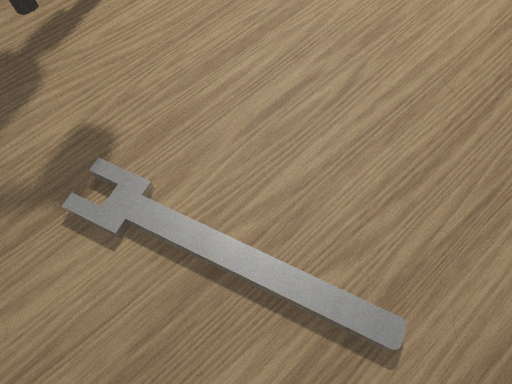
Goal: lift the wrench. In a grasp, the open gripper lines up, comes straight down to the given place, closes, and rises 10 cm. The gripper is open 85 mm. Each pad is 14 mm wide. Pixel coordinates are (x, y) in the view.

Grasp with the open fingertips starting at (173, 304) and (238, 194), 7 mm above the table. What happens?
It's held firmly, and lifts cleanly.
